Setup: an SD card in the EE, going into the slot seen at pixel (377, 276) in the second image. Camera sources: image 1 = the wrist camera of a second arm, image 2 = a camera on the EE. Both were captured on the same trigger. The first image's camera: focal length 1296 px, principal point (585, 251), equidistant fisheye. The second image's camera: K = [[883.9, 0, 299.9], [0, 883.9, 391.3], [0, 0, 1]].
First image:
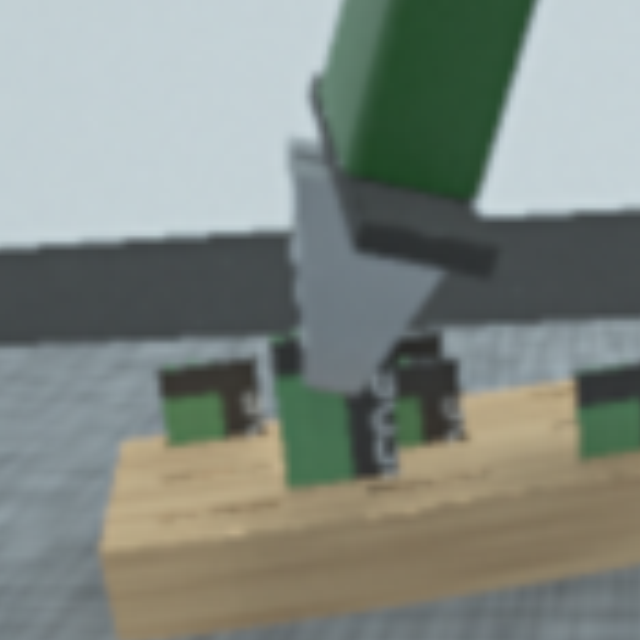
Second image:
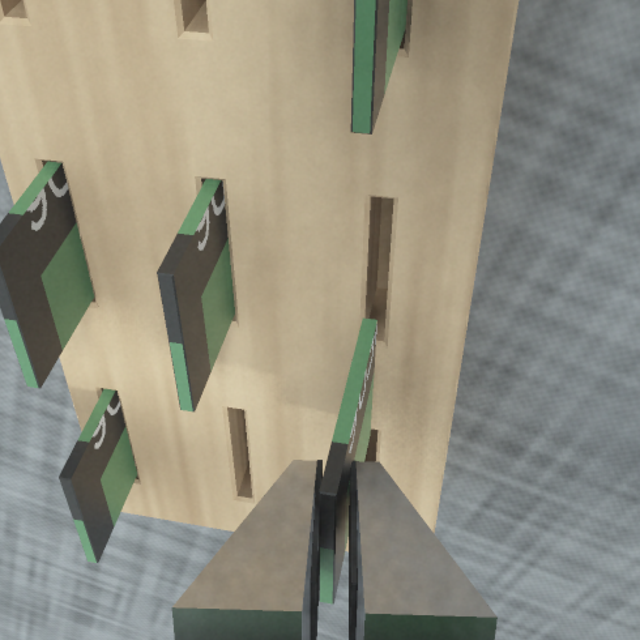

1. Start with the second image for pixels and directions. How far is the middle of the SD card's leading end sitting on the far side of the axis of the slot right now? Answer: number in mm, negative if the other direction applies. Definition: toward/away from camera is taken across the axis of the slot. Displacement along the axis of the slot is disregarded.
17.6
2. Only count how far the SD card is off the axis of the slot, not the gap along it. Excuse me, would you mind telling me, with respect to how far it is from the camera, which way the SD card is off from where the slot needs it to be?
Too far from the camera
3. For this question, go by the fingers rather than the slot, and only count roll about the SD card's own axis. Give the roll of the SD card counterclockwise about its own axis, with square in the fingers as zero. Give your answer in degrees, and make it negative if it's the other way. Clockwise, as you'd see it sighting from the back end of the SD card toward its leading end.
0
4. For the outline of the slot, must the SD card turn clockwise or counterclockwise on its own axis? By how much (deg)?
0 degrees
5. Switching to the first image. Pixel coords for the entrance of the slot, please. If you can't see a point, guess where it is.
(428, 480)
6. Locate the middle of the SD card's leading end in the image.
(343, 481)
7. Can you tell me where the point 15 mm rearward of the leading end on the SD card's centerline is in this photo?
(335, 413)
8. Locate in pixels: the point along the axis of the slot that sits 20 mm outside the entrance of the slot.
(418, 389)
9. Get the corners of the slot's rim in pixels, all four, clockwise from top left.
(369, 486), (485, 469), (488, 474), (370, 492)
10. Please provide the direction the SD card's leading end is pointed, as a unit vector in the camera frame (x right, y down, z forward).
[0.05, 0.98, 0.21]
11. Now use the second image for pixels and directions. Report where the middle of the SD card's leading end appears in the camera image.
(367, 378)
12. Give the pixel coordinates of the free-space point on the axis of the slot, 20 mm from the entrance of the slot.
(351, 377)
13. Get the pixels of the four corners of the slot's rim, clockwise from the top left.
(369, 199), (393, 201), (383, 344), (363, 341)
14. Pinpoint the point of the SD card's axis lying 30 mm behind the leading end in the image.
(329, 540)
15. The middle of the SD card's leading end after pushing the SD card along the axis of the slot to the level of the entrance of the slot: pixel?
(369, 367)
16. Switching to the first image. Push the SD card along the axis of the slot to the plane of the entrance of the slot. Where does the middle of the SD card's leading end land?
(344, 492)
